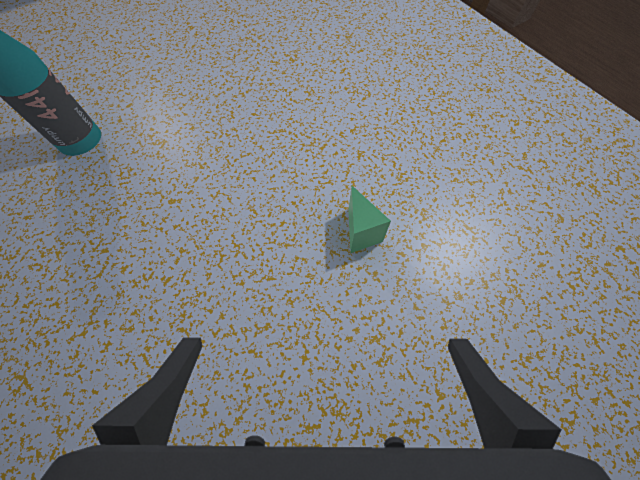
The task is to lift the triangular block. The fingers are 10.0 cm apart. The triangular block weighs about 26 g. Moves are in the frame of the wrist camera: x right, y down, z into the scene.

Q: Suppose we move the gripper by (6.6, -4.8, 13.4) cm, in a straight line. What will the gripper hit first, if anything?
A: Nothing

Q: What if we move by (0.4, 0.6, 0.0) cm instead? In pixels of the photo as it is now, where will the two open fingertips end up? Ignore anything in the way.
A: (211, 355) and (458, 356)

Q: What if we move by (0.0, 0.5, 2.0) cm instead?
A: (217, 337) and (431, 338)

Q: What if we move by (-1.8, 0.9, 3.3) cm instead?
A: (190, 338) and (386, 339)

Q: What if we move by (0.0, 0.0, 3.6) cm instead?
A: (226, 319) and (420, 320)
